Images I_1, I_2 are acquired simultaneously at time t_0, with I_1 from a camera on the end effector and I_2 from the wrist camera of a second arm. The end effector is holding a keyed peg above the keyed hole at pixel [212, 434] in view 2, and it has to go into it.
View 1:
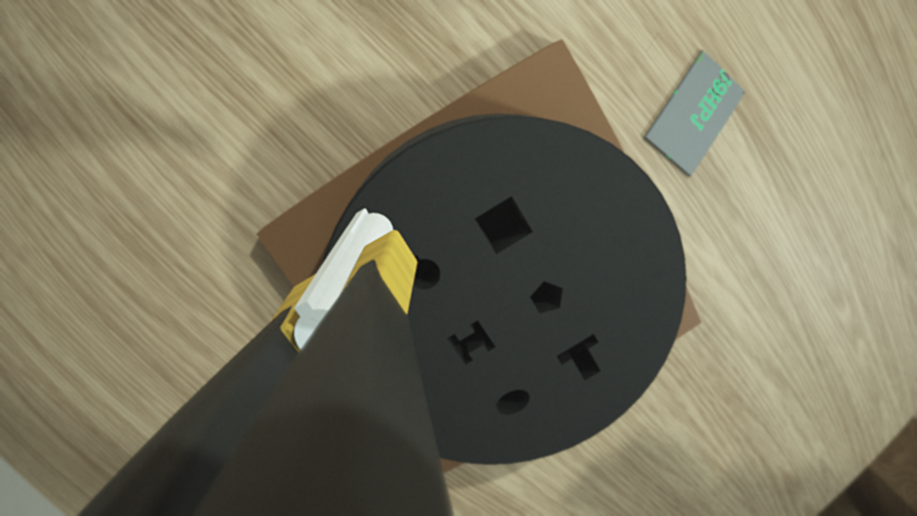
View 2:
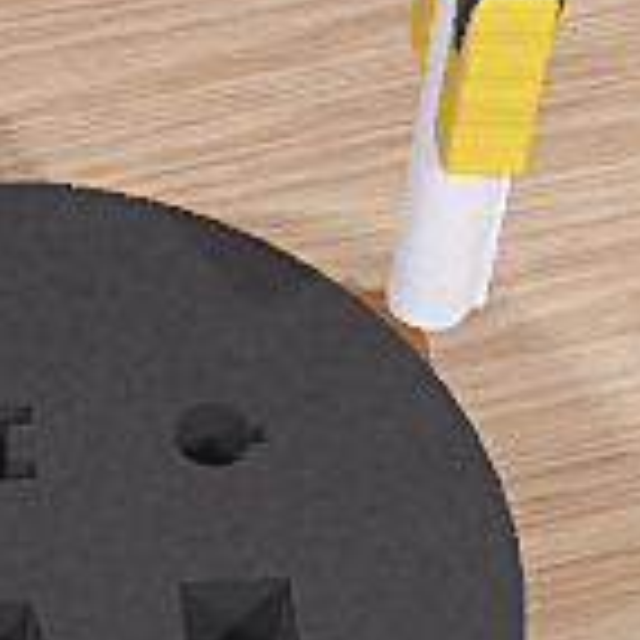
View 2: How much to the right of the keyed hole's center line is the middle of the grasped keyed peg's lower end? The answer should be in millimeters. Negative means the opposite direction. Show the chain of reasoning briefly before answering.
Tip at (427, 300), keyed hole at (212, 434)
Gap along the axis ≈ 25.1 mm
Pushed straight in, it lands at (398, 424)
Its miss has a component of 181.3 px to the right
Scale that way ≈ 7.57 px/mm
Offset = 181.3 / 7.57 = 23.9 mm
Answer: 23.9
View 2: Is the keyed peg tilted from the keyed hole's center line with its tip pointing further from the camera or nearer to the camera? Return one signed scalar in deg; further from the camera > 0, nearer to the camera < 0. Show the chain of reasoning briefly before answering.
Tip at (427, 300)
10 mm back along its center line: (438, 241)
If it were straight, that would be at (440, 246)
The difference has a component of 4.8 px further from the camera
At about 5.95 px/mm, that's 4.8 / 5.95 = 0.8 mm
Its back end leans asin(0.8 / 10) = 5° that way, so its tip points nearer to the camera
Answer: -5
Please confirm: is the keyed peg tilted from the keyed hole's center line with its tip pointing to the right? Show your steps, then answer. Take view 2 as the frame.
Tip at (427, 300)
10 mm back along its center line: (438, 241)
If it were straight, that would be at (440, 246)
The difference has a component of 2.3 px to the left
At about 8.3 px/mm, that's 2.3 / 8.3 = 0.3 mm
Its back end leans asin(0.3 / 10) = 2° that way, so its tip points to the right
Answer: yes
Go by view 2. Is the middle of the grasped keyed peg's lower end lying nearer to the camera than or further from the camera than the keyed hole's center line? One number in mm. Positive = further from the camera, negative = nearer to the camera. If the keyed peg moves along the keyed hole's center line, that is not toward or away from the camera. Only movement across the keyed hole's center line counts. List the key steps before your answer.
View 2: tip at (427, 300), keyed hole at (212, 434)
View 1: tip at (374, 231), keyed hole at (424, 274)
Let g be the gap along the axis, d the offset away from view 2's camera, and s the offset to the right in view 2
s ≈ 24.0 mm
In view 2 it looks 20.3 mm out along the axis: 0.62 g + 0.78 d - 0.05 s = 20.3
In view 1 it looks -13.0 mm across the axis (right is positive): -0.97 d - 0.24 s = -13.0
Solving: g = 25.3 mm, d = 7.5 mm
Answer: 7.5
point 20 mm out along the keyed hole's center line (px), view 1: (425, 296)
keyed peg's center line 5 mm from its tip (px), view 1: (371, 237)
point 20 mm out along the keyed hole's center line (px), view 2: (225, 337)
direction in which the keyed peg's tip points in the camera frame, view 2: [0.00, 0.68, 0.73]
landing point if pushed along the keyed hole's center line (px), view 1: (380, 212)
